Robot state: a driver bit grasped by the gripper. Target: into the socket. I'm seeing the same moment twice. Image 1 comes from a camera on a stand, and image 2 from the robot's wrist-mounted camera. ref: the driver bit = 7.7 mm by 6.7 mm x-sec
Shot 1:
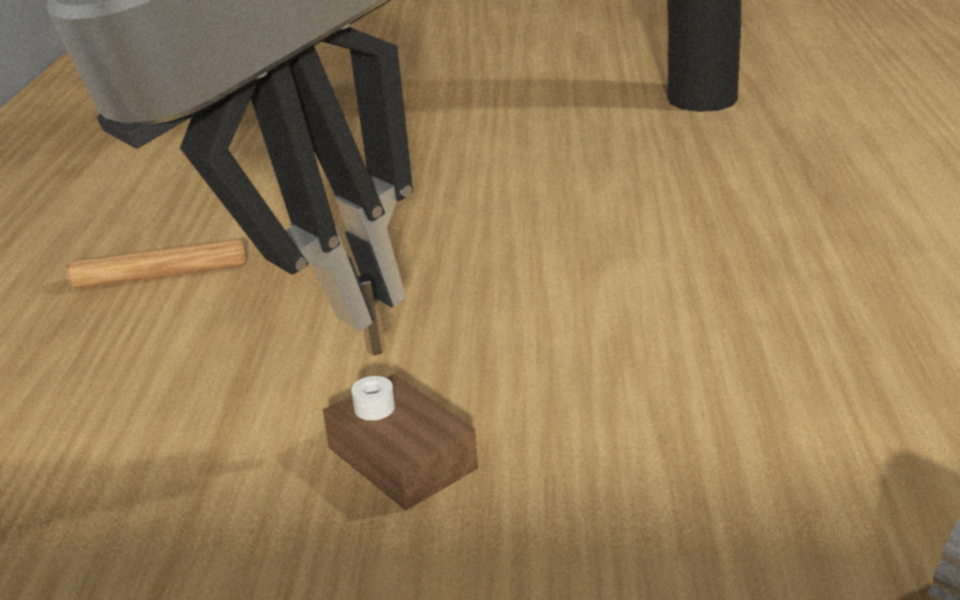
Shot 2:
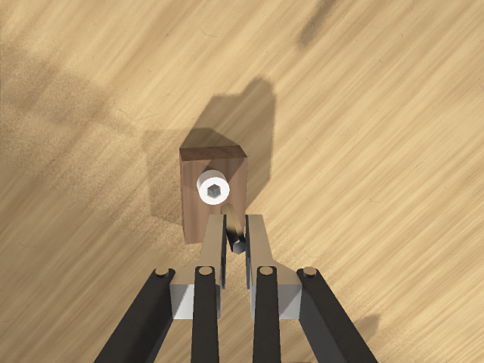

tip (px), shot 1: (376, 350)
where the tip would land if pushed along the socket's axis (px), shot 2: (220, 193)
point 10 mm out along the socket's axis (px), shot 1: (369, 367)
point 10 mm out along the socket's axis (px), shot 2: (217, 199)
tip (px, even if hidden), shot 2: (226, 208)

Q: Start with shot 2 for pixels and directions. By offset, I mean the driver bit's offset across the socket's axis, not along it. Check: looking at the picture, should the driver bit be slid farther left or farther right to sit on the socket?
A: Farther left

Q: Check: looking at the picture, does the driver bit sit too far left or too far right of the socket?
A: Too far right
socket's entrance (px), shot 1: (371, 387)
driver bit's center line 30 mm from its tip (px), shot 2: (237, 242)
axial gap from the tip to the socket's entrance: 17 mm
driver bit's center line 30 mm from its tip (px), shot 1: (366, 288)
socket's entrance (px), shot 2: (214, 191)

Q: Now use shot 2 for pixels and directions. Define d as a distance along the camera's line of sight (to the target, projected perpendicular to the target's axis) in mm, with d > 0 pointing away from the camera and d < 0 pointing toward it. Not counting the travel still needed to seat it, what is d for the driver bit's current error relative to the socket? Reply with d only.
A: 3

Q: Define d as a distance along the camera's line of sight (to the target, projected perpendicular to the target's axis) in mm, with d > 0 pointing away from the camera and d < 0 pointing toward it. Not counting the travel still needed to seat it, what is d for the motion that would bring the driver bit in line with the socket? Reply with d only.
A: -3

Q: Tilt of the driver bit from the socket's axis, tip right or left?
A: right

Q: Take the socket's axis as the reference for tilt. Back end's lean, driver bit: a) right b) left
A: b
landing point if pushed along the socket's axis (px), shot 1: (380, 386)
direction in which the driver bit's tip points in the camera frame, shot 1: [0.08, 0.84, 0.53]
